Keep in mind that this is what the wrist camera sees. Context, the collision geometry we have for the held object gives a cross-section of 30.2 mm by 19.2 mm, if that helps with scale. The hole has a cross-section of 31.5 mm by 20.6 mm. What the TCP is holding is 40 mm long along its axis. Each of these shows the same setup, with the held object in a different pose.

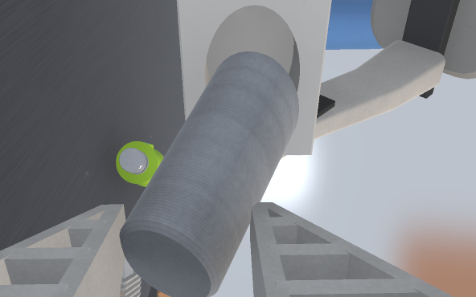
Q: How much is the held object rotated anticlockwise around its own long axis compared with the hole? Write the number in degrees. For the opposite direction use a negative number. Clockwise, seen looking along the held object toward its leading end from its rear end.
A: -10

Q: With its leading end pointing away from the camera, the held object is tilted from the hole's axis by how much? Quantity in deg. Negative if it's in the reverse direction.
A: -15

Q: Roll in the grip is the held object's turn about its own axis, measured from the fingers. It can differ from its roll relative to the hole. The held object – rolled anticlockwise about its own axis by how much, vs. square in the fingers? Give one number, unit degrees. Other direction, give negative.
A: -6

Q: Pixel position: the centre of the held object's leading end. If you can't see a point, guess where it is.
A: (254, 103)

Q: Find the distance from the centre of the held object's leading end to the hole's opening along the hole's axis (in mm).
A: 10.2 mm

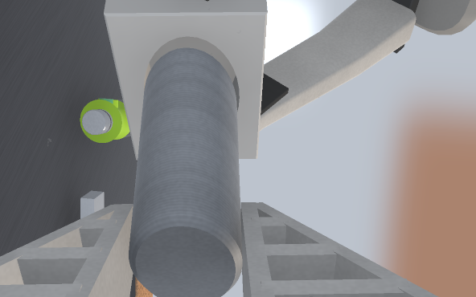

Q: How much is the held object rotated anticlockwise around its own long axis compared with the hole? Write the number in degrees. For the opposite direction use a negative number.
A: 0

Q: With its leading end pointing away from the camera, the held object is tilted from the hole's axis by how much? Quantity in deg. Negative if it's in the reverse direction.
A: 0

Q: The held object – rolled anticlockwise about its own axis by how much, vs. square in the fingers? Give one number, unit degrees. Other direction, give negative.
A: 0

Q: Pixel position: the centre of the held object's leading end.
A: (191, 103)

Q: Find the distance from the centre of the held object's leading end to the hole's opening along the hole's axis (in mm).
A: 4.1 mm

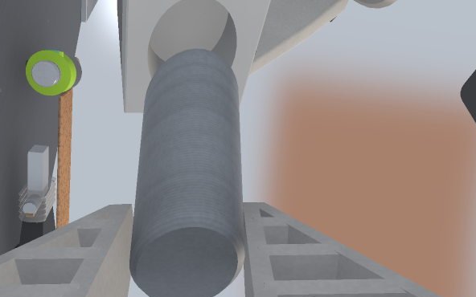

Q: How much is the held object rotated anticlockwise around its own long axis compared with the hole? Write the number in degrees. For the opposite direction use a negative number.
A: -3

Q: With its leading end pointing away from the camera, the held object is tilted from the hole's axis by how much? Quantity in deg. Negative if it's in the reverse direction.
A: +5

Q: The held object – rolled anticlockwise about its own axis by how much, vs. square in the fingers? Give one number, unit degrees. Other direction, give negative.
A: -13

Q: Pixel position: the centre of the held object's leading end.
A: (191, 103)

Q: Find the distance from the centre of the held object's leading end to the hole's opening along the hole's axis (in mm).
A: 18.4 mm

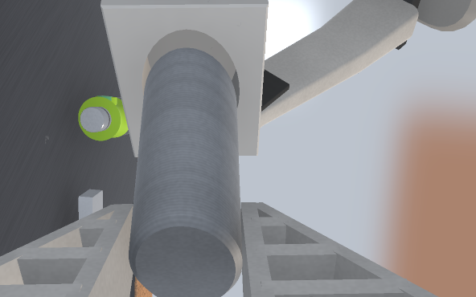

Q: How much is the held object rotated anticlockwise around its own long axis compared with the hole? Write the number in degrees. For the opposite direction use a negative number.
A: 0

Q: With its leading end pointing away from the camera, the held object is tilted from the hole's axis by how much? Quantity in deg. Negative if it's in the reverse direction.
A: 0

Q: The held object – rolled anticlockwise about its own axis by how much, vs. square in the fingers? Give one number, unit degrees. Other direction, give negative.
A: 0

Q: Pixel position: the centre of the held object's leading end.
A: (191, 103)

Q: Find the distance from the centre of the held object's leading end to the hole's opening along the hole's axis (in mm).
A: 3.1 mm

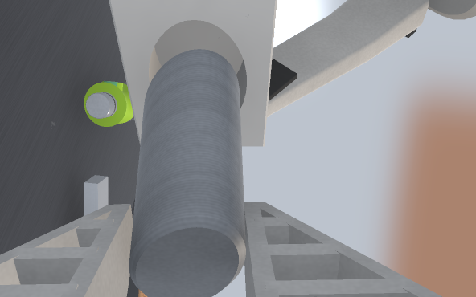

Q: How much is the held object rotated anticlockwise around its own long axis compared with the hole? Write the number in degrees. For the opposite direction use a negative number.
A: -16

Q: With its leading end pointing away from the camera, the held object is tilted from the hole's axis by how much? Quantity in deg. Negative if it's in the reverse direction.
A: +2

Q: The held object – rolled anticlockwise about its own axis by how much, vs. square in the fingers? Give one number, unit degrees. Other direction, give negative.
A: -16

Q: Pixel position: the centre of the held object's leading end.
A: (191, 103)

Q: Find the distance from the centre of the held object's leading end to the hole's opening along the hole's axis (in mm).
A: 4.3 mm

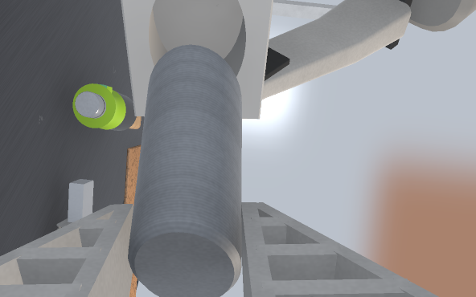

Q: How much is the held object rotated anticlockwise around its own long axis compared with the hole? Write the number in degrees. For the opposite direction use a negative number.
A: +3

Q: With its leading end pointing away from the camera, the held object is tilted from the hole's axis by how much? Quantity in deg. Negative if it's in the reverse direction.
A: -7

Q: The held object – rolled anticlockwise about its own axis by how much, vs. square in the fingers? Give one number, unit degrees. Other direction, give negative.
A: 0

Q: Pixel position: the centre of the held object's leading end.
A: (195, 99)

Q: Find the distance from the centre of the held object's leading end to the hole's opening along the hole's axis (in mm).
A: 11.7 mm

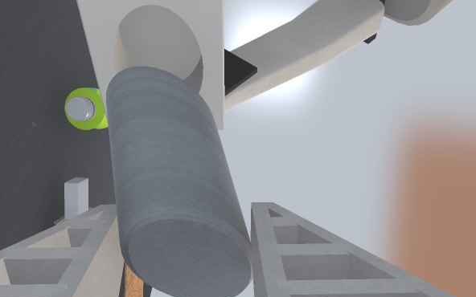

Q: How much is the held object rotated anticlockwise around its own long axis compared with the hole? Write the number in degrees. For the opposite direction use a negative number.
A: +30

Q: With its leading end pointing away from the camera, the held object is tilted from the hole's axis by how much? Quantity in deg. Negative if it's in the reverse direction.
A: +7

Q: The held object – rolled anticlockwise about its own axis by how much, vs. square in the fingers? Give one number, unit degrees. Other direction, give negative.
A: +30

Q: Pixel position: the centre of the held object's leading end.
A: (163, 117)

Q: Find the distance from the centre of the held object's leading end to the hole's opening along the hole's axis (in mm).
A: 16.7 mm

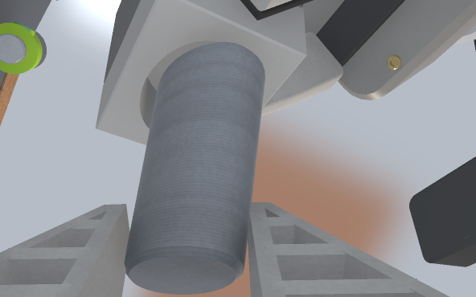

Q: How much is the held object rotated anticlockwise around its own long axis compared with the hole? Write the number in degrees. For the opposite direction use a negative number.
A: +1

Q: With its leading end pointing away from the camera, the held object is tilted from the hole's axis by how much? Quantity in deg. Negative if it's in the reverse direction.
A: -9

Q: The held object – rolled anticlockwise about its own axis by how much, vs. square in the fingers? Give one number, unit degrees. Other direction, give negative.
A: -26

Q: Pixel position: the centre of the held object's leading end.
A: (209, 85)

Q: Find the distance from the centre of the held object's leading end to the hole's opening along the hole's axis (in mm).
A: 3.2 mm
